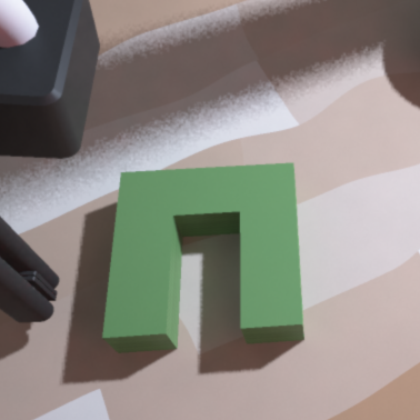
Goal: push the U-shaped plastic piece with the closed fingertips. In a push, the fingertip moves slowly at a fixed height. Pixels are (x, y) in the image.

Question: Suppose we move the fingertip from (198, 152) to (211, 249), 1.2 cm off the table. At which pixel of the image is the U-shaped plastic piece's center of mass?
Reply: (210, 245)

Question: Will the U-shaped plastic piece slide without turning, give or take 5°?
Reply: Yes.
